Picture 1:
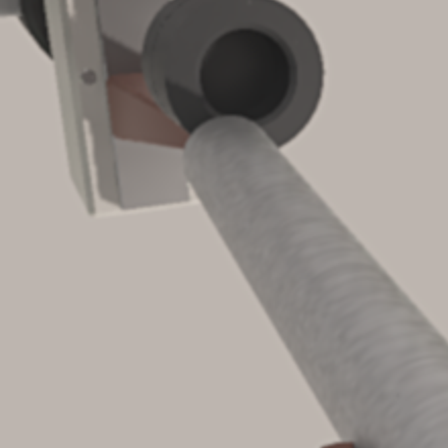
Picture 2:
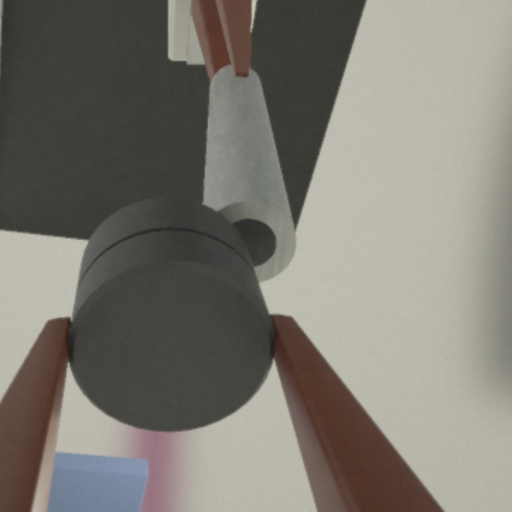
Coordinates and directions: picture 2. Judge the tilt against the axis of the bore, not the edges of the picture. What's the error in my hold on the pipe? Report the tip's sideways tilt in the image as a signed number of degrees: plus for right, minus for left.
-7°
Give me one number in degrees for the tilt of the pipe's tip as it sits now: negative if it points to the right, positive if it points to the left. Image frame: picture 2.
+7°
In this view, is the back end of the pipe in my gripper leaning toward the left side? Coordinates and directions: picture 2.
No
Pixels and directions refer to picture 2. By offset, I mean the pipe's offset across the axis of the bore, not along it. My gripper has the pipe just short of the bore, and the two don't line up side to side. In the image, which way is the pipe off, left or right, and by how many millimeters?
Right, 16.4 mm
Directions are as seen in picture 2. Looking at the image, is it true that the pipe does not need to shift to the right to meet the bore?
Yes
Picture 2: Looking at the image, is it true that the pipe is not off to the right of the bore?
No
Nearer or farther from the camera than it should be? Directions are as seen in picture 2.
nearer
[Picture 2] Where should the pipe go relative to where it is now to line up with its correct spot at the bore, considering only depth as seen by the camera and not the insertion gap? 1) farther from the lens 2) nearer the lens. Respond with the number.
1
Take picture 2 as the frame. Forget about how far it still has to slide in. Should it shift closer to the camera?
No
